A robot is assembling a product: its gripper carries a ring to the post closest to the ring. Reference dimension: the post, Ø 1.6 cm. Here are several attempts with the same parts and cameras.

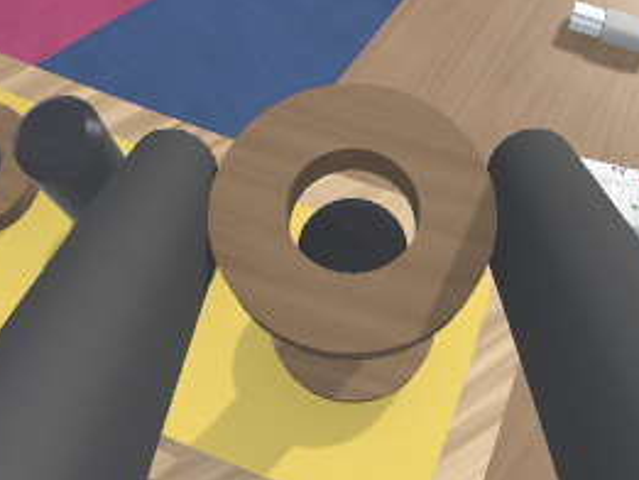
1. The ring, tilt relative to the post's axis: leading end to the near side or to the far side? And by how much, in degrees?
0 deg
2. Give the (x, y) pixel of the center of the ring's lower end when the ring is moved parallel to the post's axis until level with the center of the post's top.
(352, 245)

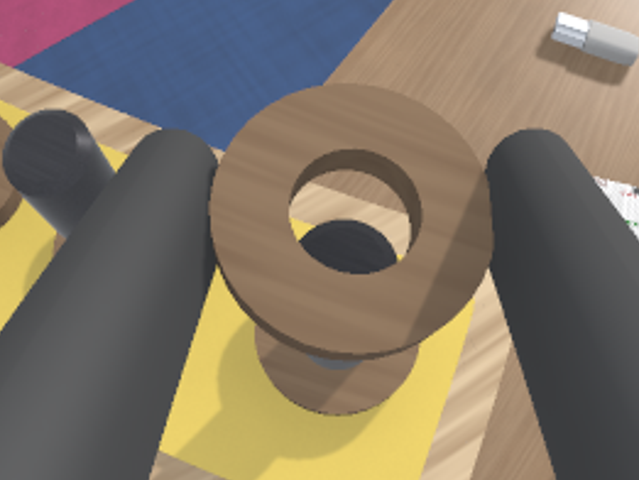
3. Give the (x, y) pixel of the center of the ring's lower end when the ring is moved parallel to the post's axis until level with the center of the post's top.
(346, 248)
